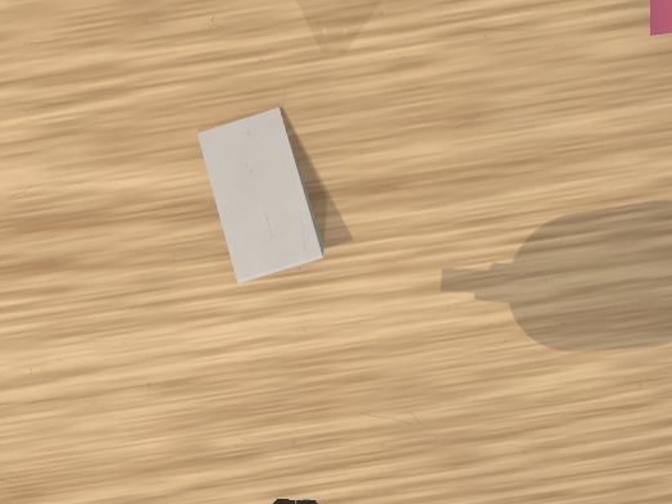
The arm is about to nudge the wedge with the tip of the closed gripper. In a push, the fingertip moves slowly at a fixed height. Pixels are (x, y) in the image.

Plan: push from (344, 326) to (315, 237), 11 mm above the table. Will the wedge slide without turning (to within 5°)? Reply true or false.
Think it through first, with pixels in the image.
In the image, it goes mostly up.
The center of mass is at (266, 211).
The push's line passes right of the center of mass.
Pushing up, right of the center of mass, turns it counterclockwise.
Answer: false
